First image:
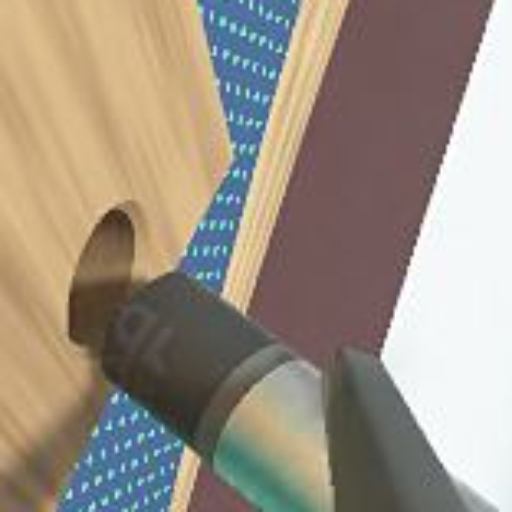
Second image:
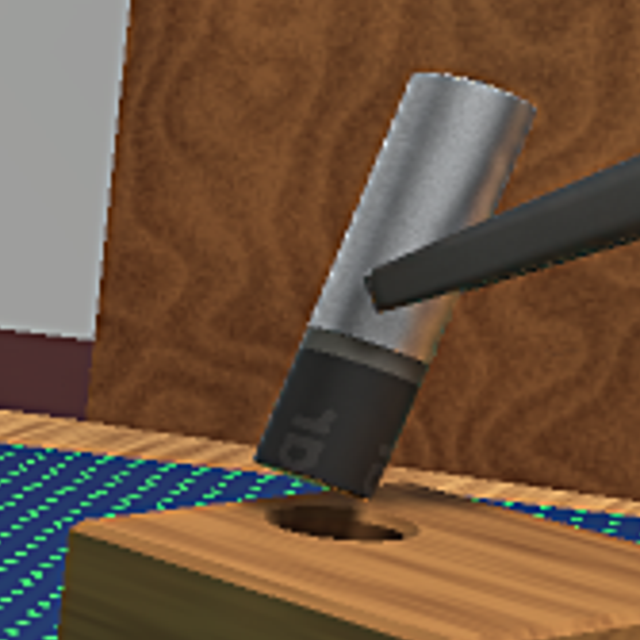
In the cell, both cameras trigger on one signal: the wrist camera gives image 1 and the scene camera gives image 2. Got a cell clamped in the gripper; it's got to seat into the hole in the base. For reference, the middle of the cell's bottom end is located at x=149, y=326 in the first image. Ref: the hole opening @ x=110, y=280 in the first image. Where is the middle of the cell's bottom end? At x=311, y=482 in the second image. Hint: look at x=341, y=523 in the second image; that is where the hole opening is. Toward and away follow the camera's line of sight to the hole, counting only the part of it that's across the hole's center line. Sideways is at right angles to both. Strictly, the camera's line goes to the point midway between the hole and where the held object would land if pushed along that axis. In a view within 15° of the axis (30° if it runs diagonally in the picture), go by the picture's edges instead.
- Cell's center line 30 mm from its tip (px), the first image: x=289, y=439
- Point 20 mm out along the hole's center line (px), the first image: x=229, y=317
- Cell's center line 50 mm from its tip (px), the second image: x=427, y=205
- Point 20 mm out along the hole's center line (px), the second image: x=357, y=408
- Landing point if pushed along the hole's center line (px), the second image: x=307, y=511
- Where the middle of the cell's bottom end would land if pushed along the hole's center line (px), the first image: x=121, y=317
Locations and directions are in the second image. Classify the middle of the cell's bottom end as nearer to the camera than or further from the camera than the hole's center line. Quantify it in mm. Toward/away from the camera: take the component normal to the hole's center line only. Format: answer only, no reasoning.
Further, 7.3 mm
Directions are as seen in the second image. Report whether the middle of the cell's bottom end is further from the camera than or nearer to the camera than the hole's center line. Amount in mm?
Further, 7.3 mm
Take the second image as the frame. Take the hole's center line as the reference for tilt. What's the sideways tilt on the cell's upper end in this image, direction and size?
Right, 14°
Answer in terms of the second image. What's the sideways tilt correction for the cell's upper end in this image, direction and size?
Left, 14°
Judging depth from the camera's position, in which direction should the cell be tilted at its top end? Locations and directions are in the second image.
Toward the camera's position
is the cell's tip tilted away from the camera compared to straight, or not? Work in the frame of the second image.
no
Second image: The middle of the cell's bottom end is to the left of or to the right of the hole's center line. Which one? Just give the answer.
Left
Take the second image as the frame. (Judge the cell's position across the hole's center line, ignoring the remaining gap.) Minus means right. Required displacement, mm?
-5.8 mm
